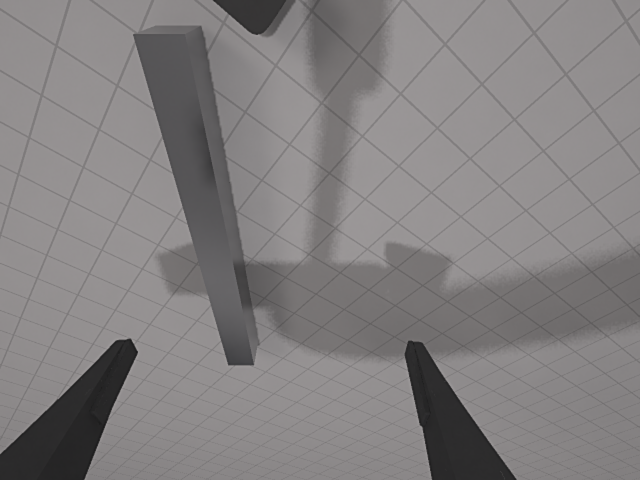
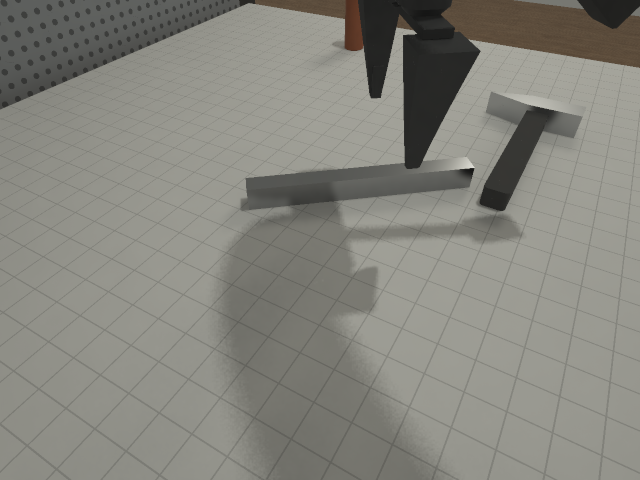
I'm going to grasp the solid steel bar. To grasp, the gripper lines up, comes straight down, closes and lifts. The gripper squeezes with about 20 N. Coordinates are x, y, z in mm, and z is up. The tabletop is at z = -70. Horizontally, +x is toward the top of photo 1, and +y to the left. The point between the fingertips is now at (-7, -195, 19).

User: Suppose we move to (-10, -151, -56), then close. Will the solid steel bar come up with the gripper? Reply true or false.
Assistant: true
